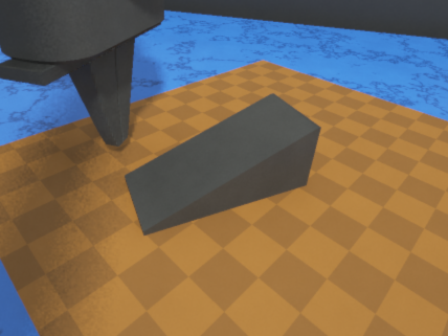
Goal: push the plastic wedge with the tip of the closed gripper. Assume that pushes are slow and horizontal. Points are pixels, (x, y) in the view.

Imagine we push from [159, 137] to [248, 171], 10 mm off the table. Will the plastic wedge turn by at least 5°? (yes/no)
yes
